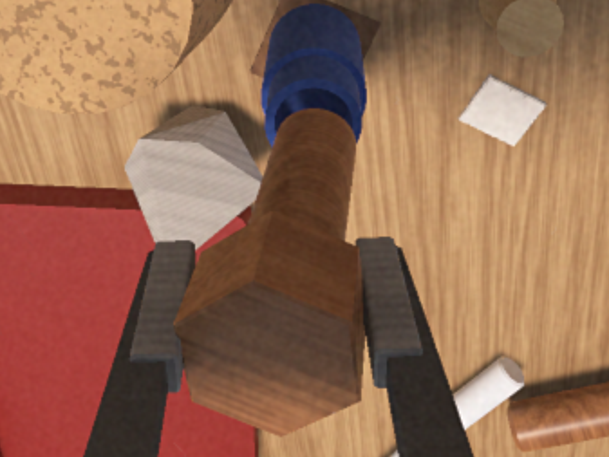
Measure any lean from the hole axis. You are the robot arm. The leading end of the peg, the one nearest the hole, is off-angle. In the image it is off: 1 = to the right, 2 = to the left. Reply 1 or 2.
1
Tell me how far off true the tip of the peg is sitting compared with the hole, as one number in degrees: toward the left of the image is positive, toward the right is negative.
-6°
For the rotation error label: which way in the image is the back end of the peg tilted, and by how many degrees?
Left, 6°
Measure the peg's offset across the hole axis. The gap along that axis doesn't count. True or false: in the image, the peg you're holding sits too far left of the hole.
False
